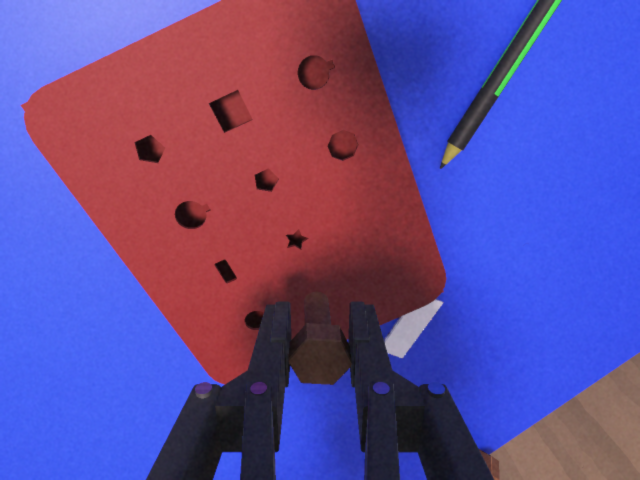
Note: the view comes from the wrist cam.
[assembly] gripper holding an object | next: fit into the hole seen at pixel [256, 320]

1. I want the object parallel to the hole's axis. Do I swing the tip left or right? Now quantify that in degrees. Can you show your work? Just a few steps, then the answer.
Tip at (316, 301)
30 mm back along its center line: (319, 348)
If it were straight, that would be at (327, 348)
The difference has a component of 8.3 px left
At about 2.8 px/mm, that's 8.3 / 2.8 = 3.0 mm
Its rear end leans asin(3.0 / 30) = 6° that way, so its tip points right
=> Left, 6°

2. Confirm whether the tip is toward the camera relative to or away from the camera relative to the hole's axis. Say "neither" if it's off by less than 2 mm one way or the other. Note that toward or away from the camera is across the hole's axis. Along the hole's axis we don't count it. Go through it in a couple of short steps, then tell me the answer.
Tip at (316, 301), hole at (256, 320)
Gap along the axis ≈ 15.2 mm
Pushed straight in, it lands at (311, 281)
Its miss has a component of 30.2 px toward the camera
Scale that way ≈ 1.85 px/mm
Offset = 30.2 / 1.85 = 16.3 mm
=> Toward

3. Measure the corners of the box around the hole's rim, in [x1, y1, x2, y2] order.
[244, 310, 268, 330]

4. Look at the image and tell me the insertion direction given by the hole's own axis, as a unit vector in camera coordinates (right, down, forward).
[-0.15, -0.44, 0.88]

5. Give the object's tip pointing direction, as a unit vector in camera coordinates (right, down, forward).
[-0.05, -0.44, 0.89]
